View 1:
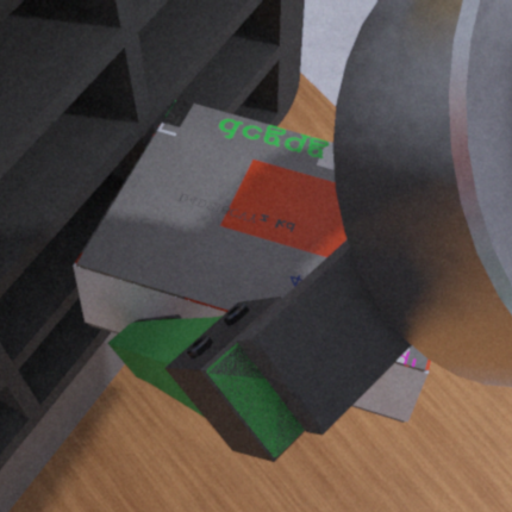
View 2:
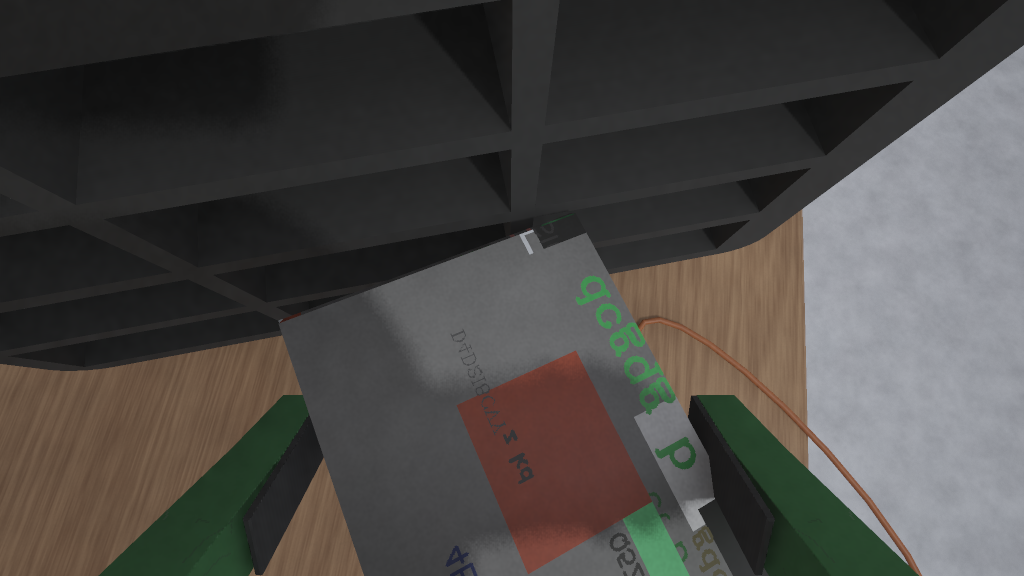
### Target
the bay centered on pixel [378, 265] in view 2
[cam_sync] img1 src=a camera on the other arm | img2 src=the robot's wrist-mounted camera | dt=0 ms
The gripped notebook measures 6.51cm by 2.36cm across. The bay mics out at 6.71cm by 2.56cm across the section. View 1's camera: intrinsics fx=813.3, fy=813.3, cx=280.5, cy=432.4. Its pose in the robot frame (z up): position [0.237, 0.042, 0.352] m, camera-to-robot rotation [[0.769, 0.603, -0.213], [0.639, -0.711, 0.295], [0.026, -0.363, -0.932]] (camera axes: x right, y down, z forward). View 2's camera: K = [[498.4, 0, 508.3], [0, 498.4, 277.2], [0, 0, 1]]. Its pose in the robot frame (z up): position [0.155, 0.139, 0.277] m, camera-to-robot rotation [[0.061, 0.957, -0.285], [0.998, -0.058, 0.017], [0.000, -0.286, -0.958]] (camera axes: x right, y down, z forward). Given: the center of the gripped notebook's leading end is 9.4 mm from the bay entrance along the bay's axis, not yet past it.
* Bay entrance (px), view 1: [76, 250]
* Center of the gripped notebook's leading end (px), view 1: [131, 207]
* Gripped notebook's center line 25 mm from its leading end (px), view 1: [218, 233]
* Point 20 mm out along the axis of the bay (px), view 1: [135, 284]
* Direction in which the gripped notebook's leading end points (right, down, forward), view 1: [-0.95, -0.30, 0.09]
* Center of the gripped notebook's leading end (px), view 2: [437, 279]
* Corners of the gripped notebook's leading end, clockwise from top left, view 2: [280, 319], [571, 212], [549, 251], [306, 345]
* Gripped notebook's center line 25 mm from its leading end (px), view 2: [482, 380]
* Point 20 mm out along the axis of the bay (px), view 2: [388, 343]
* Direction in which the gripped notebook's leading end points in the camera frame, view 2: [-0.42, -0.87, 0.26]
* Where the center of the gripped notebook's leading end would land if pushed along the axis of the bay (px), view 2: [431, 241]
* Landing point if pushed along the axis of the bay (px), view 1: [102, 192]

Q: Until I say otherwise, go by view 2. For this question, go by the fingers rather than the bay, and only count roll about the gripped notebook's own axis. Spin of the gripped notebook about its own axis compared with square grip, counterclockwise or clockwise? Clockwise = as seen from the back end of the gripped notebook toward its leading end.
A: Clockwise

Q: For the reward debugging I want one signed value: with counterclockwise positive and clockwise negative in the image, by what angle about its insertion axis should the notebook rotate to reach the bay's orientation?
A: 9.5°

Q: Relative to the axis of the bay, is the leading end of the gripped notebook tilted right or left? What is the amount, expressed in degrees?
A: 13.9° left

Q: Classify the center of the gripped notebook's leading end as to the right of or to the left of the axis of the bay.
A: Right

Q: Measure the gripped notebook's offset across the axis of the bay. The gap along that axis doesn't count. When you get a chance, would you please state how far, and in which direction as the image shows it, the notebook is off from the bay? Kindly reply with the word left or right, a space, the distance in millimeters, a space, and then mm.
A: right 13.2 mm

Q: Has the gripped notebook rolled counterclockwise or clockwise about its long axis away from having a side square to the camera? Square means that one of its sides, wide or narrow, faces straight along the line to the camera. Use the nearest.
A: Clockwise

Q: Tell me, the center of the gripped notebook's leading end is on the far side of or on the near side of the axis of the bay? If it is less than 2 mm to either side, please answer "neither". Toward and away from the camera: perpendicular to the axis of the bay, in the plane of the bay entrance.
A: Near side

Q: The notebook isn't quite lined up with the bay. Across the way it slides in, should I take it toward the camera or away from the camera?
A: away

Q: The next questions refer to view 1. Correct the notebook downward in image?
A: Yes

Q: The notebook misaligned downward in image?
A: No

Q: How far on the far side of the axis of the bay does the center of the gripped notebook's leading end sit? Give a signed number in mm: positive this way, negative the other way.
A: -2.2

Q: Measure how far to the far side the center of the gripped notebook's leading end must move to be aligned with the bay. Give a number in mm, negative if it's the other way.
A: +2.2

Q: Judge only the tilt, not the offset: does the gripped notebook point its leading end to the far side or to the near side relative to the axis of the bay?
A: Near side
